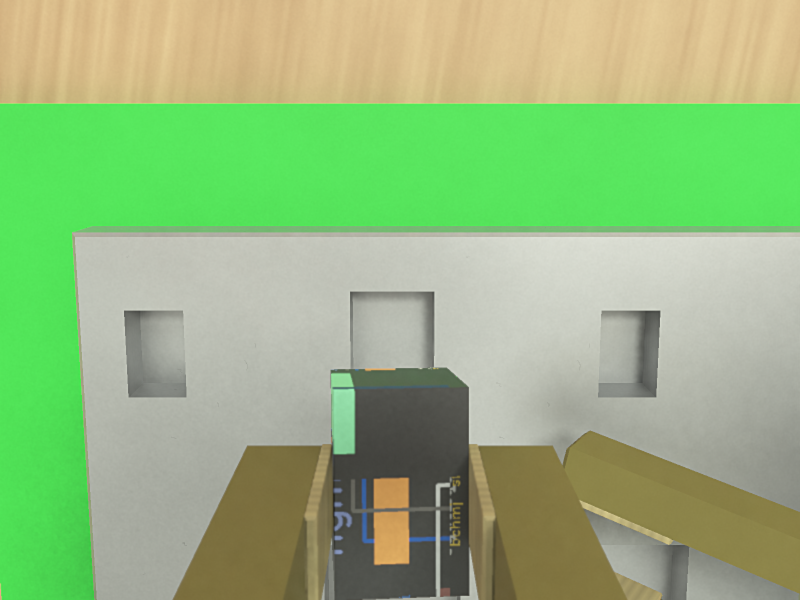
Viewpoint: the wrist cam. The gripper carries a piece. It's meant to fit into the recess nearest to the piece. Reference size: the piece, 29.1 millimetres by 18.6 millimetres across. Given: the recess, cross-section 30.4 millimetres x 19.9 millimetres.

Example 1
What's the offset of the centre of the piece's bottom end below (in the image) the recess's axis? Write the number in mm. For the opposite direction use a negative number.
-0.5

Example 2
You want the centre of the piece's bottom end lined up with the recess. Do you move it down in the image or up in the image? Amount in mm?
Down, 0.5 mm

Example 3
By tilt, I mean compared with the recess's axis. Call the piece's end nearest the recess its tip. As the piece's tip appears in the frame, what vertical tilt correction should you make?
Tip tilted up

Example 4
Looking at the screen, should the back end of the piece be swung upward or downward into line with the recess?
downward

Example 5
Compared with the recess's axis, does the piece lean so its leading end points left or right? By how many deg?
Left, 5.0°

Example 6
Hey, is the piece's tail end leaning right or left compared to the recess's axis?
Right

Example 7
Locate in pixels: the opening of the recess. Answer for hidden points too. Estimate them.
(392, 354)

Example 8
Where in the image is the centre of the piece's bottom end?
(389, 458)

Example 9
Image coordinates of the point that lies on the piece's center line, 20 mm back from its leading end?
(400, 489)

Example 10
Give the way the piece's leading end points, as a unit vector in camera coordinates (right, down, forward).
[-0.09, -0.05, 1.00]

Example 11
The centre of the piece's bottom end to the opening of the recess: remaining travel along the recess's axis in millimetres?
Hard to tell from nearly end-on: roughly 54 to 78 mm. A look from the side would settle it.

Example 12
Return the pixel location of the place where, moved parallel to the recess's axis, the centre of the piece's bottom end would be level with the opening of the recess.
(392, 352)

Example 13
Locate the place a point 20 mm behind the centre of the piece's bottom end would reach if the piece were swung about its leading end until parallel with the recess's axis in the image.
(387, 506)

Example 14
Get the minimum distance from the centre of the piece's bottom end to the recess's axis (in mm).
0.5 mm
